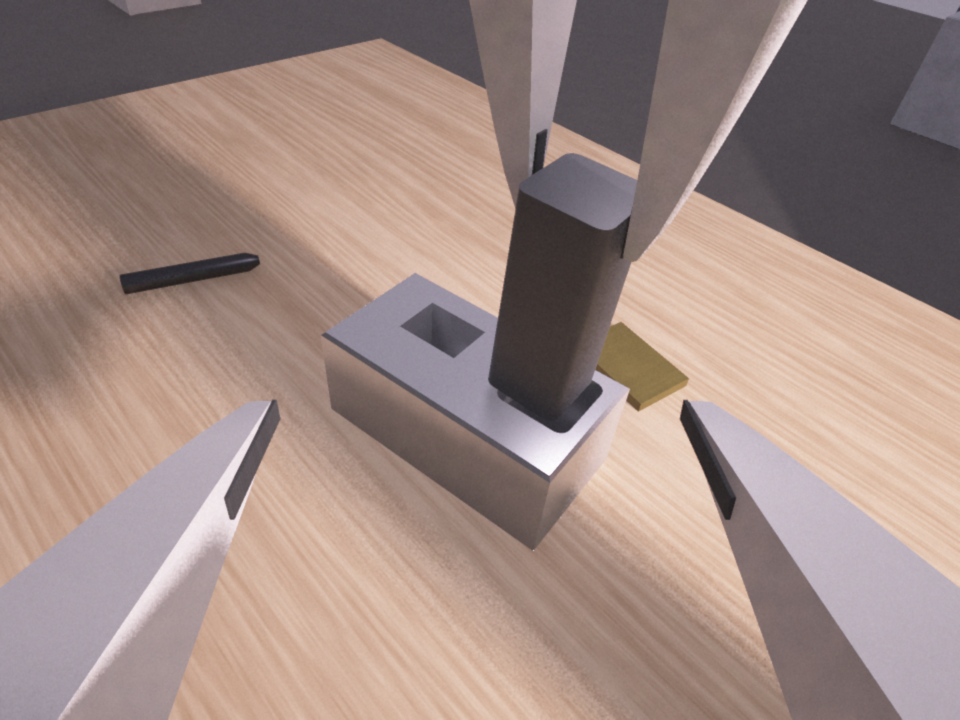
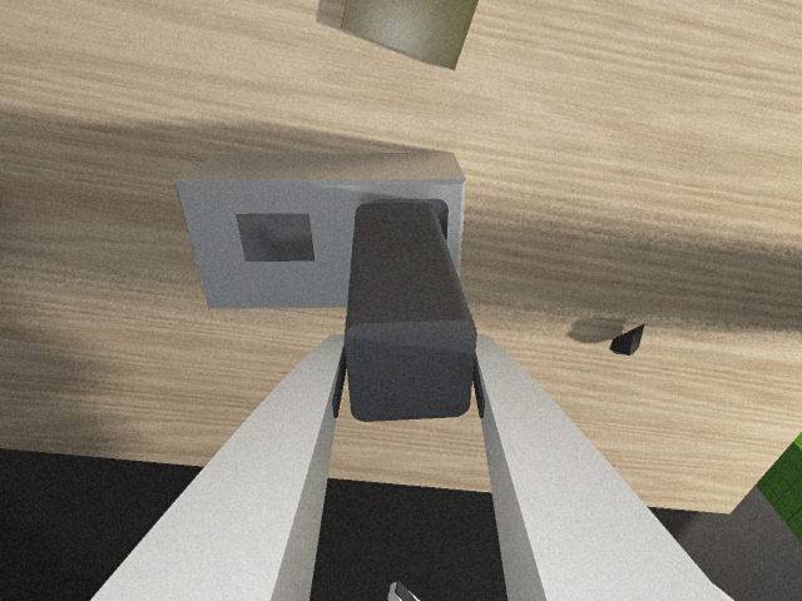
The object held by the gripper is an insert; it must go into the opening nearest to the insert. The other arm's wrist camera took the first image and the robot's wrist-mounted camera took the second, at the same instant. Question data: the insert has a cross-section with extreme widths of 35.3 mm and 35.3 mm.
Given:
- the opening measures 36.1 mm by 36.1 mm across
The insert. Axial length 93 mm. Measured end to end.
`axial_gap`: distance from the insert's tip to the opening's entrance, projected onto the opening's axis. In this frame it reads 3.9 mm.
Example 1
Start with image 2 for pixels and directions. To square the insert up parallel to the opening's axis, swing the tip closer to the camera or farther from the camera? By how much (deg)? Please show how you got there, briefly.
If it were straight, the insert would be seen about 23° from end-on
It's seen about 24° from end-on
Its back end leans 24 - 23 = 1° farther from the camera, so its tip points closer to the camera
Answer: 1 degree farther
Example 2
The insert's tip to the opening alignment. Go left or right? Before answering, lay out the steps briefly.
Tip at x=395, y=240, opening at x=408, y=237
Gap along the axis ≈ 3.9 mm
Pushed straight in, it lands at x=395, y=237
Its miss has a component of 12.4 px left
Scale that way ≈ 2.16 px/mm
Offset = 12.4 / 2.16 = 5.7 mm
Answer: Right
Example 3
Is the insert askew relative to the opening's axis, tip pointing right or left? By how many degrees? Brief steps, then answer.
Tip at x=395, y=240
50 mm back along its center line: x=402, y=296
If it were straight, that would be at x=395, y=295
The difference has a component of 6.5 px right
At about 2.77 px/mm, that's 6.5 / 2.77 = 2.3 mm
Its back end leans asin(2.3 / 50) = 3° that way, so its tip points left
Answer: 3 degrees left
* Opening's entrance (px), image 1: x=550, y=391
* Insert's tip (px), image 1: x=540, y=378
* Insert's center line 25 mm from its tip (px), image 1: x=550, y=337
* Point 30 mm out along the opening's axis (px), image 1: x=561, y=340
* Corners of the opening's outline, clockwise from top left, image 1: x=492, y=394, x=538, y=350, x=607, y=388, x=563, y=437
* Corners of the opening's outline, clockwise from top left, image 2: x=367, y=199, x=448, y=198, x=445, y=271, x=370, y=272
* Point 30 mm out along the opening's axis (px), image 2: x=409, y=265
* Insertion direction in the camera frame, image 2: [-0.02, -0.52, 0.86]
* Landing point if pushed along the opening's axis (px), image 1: x=539, y=385
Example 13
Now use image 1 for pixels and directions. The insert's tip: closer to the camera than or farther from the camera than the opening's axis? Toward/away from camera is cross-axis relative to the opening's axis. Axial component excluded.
Farther
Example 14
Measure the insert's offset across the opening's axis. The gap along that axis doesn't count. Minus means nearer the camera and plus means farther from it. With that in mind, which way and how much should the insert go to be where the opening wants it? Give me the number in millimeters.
-2.4 mm
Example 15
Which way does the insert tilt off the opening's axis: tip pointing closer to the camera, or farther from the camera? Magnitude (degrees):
2 degrees farther
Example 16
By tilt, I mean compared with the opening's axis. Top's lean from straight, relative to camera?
2° toward the camera.
